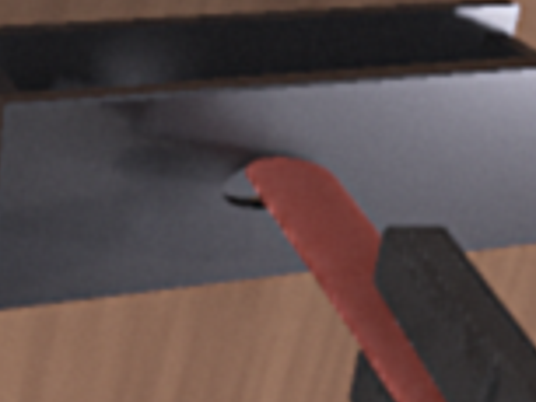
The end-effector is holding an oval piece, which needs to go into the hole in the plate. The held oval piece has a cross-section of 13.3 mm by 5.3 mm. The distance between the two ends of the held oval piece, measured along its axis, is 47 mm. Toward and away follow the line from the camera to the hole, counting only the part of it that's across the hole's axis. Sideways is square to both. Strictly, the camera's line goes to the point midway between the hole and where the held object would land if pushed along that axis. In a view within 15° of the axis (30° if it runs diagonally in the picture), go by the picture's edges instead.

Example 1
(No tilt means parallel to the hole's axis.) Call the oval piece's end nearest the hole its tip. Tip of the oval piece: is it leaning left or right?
Right.

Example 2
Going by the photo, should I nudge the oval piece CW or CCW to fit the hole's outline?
Nudge it 15° CCW.

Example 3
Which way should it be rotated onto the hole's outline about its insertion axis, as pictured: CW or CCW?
CCW

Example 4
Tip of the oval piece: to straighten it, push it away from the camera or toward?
Away

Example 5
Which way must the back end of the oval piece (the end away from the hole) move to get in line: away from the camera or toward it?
Toward it

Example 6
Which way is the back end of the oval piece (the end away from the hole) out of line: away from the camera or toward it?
Away from the camera

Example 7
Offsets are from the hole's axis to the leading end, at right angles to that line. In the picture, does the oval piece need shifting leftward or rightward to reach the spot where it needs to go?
It needs shifting leftward.

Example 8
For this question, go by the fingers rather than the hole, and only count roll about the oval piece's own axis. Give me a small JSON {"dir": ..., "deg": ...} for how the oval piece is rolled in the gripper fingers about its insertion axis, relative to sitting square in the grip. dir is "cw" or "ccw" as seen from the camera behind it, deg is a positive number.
{"dir": "cw", "deg": 15}

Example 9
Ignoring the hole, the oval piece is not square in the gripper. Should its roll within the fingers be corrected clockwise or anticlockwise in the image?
Anticlockwise

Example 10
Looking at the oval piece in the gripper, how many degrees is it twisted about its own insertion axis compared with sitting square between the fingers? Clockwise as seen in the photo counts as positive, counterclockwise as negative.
15°
